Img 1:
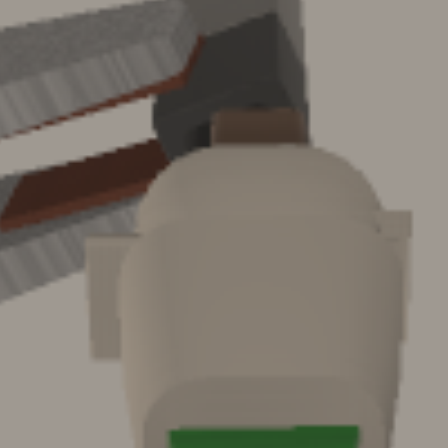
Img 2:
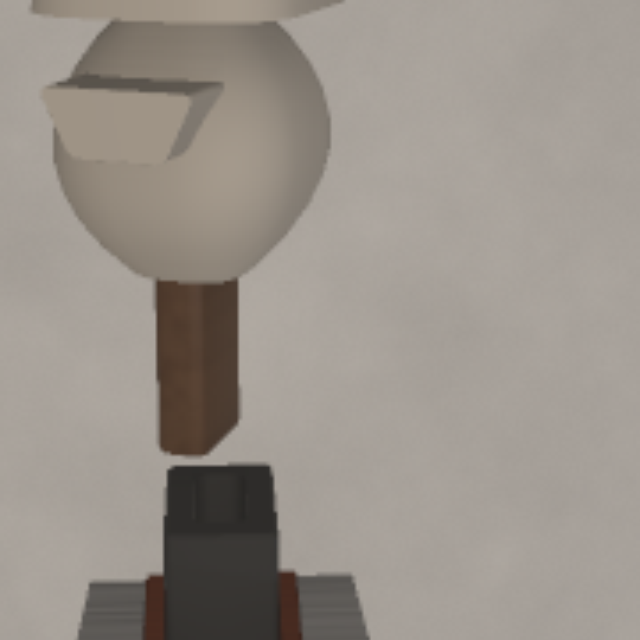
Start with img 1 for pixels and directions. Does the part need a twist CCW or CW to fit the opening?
It needs a 23° twist CCW.
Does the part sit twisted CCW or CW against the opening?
It sits twisted 23° CW.
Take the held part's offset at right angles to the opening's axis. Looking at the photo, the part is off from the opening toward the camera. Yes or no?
Yes
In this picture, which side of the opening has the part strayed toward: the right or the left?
It has strayed toward the right.
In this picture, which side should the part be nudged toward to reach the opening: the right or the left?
It should be nudged toward the left.
